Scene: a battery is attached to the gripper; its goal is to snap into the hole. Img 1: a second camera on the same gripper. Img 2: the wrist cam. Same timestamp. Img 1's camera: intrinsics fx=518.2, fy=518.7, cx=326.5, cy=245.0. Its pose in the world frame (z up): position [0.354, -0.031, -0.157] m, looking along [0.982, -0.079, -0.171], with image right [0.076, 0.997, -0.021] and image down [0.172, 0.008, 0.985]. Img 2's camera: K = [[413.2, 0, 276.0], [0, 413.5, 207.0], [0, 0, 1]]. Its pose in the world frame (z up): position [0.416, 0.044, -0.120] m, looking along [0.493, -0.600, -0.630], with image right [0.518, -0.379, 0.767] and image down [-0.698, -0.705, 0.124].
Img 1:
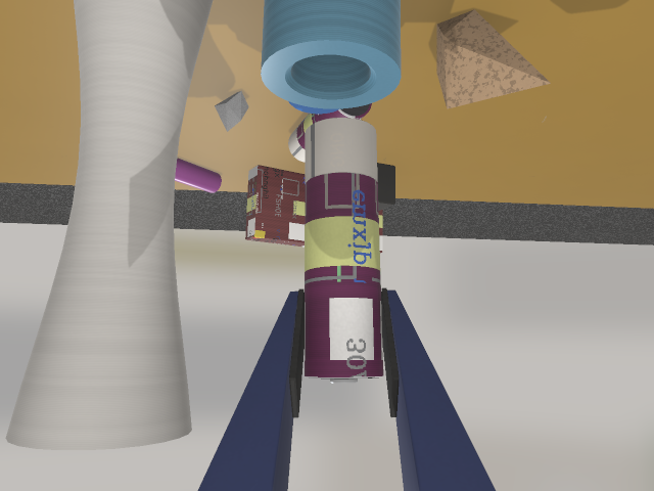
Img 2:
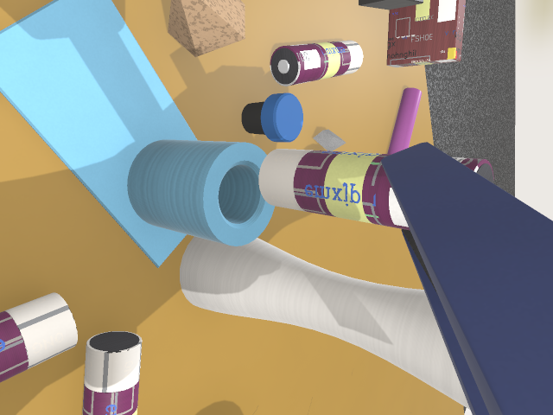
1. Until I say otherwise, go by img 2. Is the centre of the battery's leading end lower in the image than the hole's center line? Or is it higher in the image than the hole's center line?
Higher
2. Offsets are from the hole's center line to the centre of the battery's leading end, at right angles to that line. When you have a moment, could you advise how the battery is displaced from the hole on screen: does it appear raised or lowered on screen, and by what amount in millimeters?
Raised, 8.0 mm
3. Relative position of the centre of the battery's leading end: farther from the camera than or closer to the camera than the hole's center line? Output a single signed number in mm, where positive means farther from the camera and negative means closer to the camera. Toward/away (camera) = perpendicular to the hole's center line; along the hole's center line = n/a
4.0
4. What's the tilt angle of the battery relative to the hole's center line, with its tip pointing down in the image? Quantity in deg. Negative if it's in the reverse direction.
-0.7
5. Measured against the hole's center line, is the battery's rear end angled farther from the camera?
No
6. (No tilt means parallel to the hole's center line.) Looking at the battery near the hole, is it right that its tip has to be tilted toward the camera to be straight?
Yes
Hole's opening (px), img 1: (330, 79)
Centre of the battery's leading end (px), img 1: (340, 132)
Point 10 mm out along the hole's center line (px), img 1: (330, 112)
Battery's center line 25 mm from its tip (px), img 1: (341, 214)
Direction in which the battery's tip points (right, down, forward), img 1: [-0.01, -0.98, 0.22]
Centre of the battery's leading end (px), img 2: (278, 177)
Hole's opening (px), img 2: (243, 194)
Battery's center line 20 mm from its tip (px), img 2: (322, 182)
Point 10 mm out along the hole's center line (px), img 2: (263, 197)
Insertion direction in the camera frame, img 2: [-0.77, -0.12, 0.63]
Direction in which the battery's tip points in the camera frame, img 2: [-0.73, -0.13, 0.67]
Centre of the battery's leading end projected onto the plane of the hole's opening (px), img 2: (253, 174)
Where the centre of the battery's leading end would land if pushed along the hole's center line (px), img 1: (341, 93)
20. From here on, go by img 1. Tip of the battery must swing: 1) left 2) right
2
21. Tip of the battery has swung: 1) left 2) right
1
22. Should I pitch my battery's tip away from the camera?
No.
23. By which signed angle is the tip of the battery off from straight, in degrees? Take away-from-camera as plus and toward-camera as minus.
+2.8°
